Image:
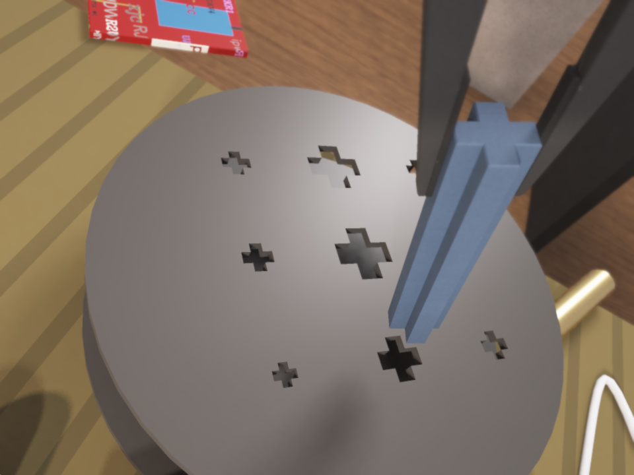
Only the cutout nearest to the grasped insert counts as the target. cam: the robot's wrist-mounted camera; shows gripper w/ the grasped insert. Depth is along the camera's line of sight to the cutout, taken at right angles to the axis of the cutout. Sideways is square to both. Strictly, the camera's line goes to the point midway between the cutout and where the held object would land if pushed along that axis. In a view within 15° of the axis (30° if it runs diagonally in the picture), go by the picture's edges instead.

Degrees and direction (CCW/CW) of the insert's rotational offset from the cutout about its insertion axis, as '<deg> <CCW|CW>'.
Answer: 14 CW
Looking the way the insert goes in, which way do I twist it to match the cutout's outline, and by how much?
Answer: Counterclockwise, 14°
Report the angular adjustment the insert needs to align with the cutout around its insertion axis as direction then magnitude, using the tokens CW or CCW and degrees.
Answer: CCW 14
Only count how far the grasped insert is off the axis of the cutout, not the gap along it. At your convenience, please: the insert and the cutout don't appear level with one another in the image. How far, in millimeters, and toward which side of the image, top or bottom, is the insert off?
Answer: Toward the top, 8.4 mm
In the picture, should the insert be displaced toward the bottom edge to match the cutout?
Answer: Yes
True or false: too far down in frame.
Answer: False
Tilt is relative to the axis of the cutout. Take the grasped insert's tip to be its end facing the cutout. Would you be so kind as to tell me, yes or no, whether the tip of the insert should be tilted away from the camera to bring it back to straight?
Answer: No
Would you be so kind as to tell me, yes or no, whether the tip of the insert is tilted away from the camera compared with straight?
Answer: Yes
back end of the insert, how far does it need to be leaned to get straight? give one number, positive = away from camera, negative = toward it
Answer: +17°
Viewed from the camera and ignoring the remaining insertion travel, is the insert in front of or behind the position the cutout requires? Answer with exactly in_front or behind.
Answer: in_front
